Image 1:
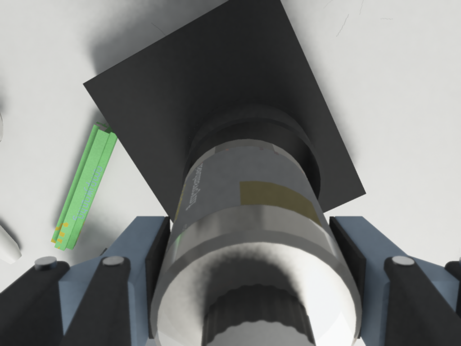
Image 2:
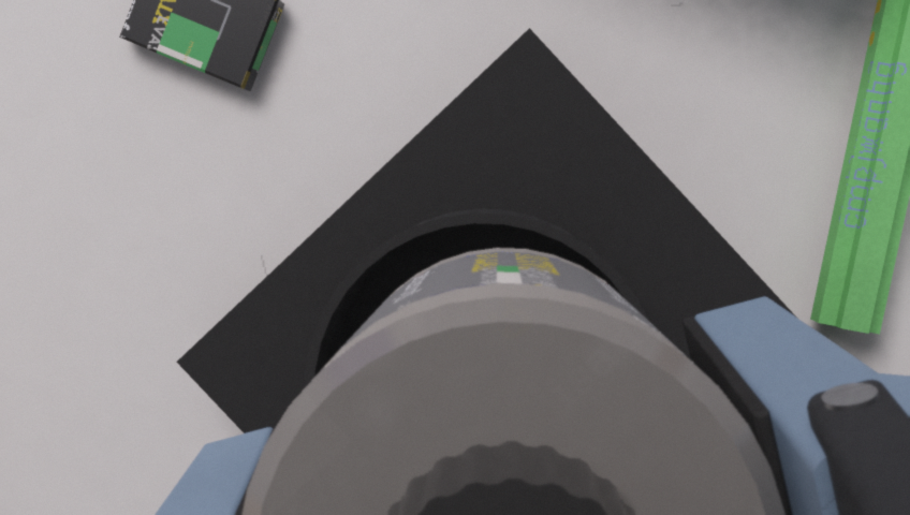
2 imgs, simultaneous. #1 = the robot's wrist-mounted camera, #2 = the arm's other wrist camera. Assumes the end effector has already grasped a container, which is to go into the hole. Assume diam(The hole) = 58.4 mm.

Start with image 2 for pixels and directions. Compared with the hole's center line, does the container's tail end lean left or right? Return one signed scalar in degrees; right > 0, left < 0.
0

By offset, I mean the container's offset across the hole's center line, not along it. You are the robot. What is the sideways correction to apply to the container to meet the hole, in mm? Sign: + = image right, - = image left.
-3.7 mm
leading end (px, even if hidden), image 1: (245, 198)
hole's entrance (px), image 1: (253, 187)
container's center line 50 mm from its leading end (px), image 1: (251, 270)
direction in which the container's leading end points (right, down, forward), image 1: [0.00, -0.36, 0.93]
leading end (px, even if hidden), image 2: (505, 406)
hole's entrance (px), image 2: (482, 393)
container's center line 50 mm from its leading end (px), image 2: (508, 501)
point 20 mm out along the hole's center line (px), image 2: (481, 419)
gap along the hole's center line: 12.9 mm
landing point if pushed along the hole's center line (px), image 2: (504, 391)
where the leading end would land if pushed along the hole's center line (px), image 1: (244, 185)

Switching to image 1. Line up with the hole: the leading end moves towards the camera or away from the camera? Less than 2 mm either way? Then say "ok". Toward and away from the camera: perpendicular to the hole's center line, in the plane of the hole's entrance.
ok

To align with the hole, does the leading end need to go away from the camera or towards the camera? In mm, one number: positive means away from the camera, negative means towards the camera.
1.0
